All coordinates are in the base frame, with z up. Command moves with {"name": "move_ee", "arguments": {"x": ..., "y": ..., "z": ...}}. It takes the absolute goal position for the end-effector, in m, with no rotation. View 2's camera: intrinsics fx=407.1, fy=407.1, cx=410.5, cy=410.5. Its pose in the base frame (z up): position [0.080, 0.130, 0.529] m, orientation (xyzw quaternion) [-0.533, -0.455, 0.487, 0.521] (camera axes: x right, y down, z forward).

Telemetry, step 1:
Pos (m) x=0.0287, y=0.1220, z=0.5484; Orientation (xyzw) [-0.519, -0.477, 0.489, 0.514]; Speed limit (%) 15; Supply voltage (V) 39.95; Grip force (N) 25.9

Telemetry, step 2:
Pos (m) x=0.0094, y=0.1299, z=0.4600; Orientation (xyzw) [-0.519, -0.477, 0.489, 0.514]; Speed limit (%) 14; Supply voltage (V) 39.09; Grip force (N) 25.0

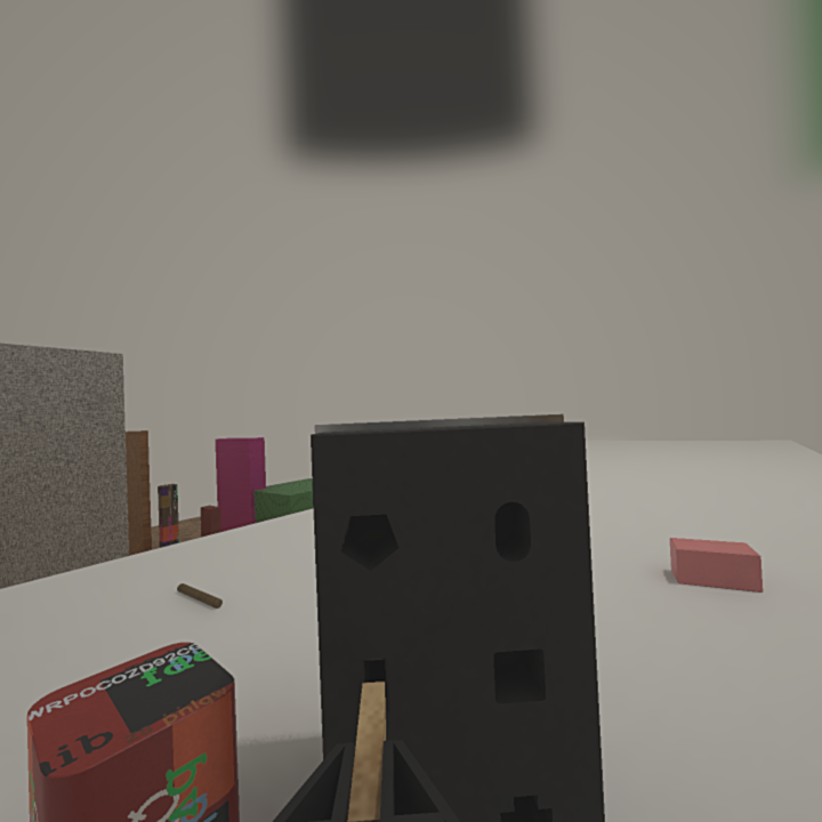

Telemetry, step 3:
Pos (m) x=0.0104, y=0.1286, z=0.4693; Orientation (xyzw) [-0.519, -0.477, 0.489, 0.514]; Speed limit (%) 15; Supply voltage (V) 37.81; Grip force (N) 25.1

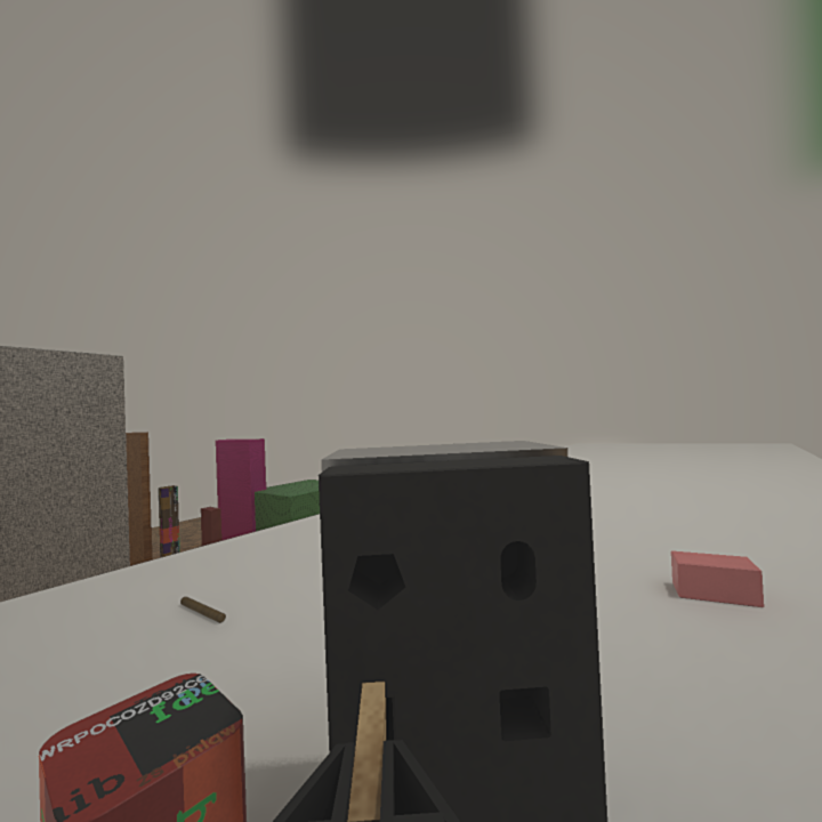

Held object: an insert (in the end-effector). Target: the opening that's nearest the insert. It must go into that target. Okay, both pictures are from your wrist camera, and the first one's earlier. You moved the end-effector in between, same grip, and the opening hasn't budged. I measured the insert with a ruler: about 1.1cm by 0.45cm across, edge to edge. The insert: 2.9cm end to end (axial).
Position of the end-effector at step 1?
x=0.0287, y=0.1220, z=0.5484
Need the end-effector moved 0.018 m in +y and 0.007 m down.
{"name": "move_ee", "arguments": {"x": 0.0104, "y": 0.1466, "z": 0.4623}}
